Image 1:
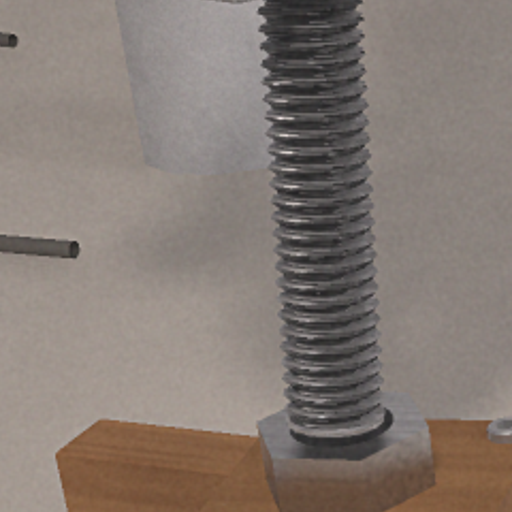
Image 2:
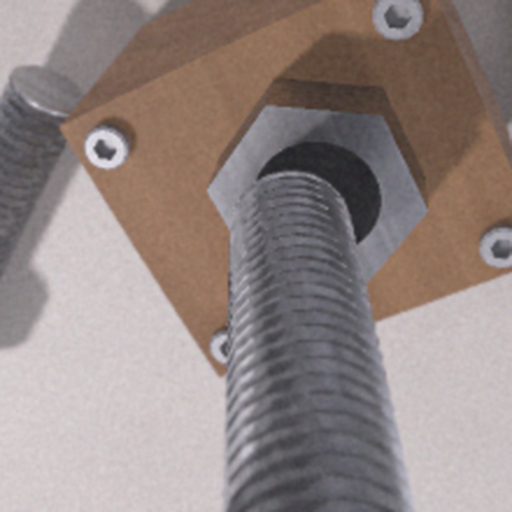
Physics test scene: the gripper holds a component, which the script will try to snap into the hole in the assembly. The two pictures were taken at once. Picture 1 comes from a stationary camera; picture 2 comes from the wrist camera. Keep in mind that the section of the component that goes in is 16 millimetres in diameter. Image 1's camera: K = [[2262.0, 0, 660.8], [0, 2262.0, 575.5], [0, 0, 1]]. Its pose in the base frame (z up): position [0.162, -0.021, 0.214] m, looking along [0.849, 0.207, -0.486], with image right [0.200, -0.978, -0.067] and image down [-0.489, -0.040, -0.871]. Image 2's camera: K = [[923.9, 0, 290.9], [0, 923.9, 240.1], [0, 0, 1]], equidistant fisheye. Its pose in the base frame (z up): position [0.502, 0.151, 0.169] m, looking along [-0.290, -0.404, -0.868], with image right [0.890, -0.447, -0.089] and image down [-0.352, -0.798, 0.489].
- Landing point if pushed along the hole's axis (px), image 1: (337, 435)
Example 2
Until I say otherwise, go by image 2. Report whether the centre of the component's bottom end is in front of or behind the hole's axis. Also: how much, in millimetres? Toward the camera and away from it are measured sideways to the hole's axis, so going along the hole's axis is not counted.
2.9 mm behind
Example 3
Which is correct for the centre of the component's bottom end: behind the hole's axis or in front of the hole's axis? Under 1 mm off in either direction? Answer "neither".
Behind
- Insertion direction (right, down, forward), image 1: [0.07, 0.87, 0.49]
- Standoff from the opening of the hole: 2.2 mm
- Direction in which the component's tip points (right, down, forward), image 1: [0.00, 0.93, 0.38]
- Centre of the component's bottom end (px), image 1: (335, 422)
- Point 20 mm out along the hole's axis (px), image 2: (305, 281)
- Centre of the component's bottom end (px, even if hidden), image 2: (290, 224)
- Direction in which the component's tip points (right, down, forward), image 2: [-0.04, -0.47, 0.88]
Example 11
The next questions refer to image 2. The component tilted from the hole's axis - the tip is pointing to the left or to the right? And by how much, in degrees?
7° left
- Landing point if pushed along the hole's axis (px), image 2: (291, 216)
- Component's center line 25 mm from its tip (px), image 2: (300, 330)
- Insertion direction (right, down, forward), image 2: [0.09, -0.49, 0.87]
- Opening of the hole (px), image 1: (341, 424)
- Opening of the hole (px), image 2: (317, 200)
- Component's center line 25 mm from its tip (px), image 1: (326, 268)
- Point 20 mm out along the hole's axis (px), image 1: (324, 308)
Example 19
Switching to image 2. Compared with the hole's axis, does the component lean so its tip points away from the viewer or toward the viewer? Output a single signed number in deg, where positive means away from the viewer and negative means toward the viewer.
3
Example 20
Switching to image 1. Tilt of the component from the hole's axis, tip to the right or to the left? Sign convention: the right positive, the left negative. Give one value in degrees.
-5
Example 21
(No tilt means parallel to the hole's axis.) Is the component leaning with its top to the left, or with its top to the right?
Top to the right
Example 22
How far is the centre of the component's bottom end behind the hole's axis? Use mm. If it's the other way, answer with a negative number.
-4.0
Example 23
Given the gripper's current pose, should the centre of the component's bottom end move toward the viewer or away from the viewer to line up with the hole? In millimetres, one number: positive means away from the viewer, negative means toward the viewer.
4.0
